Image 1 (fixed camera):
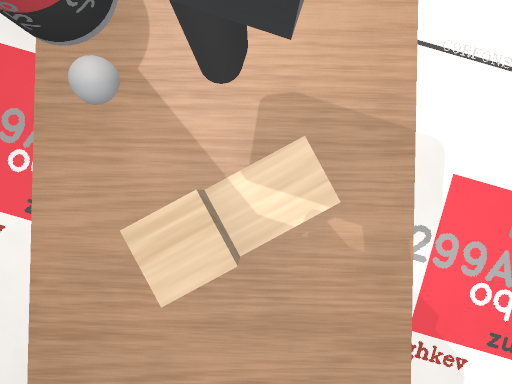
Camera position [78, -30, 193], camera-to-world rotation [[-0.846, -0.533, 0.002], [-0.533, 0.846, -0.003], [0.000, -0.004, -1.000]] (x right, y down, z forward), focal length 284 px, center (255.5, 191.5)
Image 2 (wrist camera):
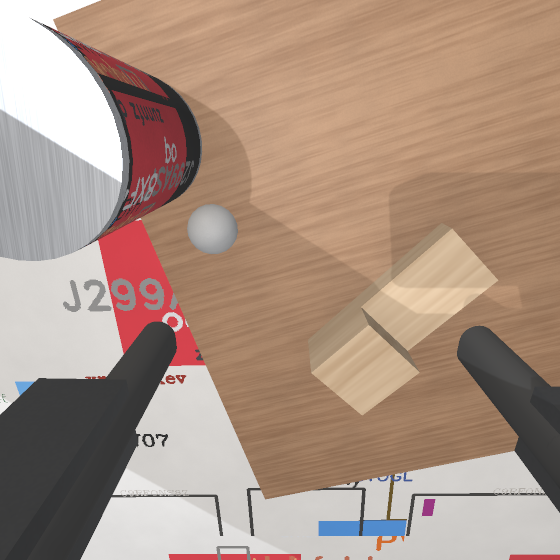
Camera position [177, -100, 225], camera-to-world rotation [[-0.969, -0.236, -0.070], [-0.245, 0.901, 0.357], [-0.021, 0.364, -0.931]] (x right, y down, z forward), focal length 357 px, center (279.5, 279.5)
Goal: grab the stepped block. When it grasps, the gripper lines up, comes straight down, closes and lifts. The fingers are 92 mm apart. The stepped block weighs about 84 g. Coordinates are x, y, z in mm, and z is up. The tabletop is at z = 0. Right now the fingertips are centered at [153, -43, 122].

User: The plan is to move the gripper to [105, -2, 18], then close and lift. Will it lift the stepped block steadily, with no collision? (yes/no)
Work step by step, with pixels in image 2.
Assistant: Open fingertips: [287, 325] and [428, 327]
Their height above the table: 18 mm
Way in: clear.
The fingers overlap it by 21 mm from their tips.
They meet a corner or a slope.
That's too steep for friction to hold.
Answer: no
